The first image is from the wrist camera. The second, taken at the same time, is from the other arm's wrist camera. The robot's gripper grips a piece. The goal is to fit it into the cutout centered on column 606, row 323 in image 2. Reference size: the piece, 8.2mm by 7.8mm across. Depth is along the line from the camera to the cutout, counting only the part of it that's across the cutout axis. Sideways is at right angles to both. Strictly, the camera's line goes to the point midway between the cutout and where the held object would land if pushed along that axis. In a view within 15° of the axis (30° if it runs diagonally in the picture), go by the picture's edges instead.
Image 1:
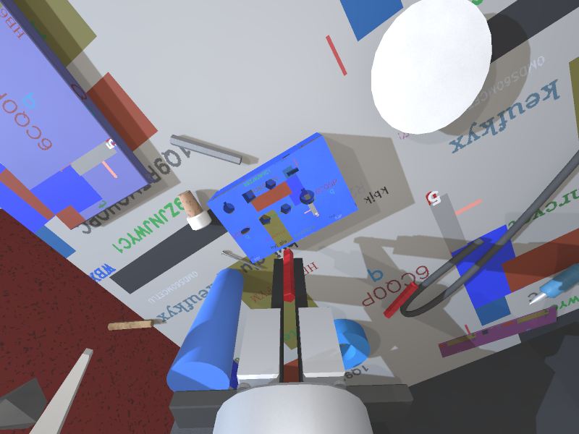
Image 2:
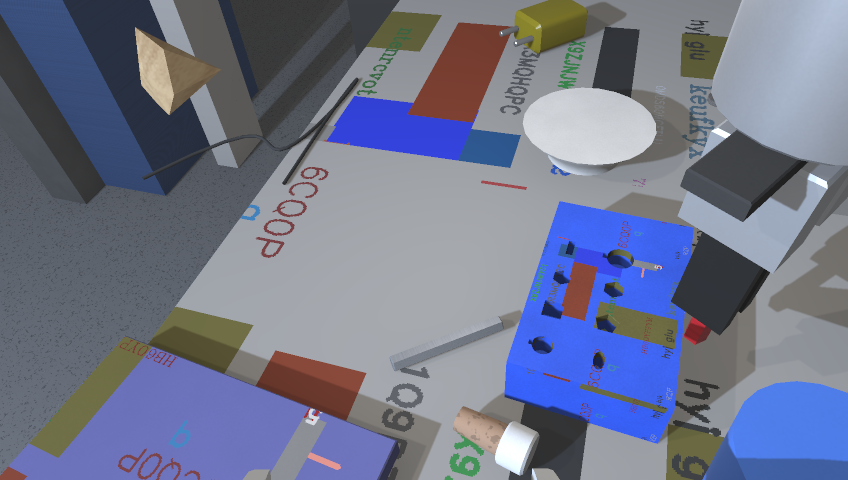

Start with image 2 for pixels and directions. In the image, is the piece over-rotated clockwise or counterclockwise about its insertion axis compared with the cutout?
clockwise
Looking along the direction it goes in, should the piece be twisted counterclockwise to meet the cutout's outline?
Yes.
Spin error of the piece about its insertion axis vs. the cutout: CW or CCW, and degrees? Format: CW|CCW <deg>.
CW 29
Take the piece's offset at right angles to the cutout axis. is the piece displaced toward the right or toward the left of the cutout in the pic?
toward the right
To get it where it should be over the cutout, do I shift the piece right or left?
left
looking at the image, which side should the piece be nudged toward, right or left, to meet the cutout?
left
